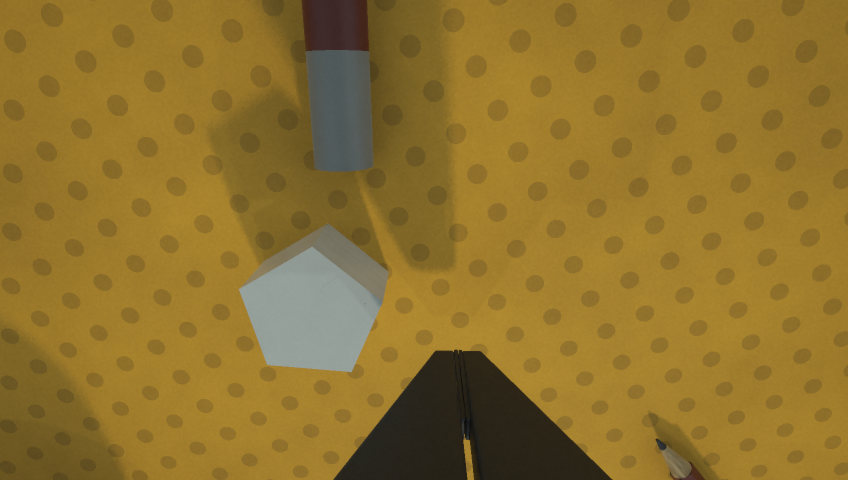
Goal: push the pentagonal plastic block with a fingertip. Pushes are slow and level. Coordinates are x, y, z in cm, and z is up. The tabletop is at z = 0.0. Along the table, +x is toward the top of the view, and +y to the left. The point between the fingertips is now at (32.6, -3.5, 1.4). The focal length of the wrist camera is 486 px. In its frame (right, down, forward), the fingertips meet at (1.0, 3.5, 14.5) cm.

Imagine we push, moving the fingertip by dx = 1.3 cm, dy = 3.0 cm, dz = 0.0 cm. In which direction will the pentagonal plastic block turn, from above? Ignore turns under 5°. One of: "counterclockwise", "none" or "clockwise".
none

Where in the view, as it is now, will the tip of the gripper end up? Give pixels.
(354, 317)

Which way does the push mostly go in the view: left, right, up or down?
left

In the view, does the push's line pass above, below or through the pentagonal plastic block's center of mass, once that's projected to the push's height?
Through it
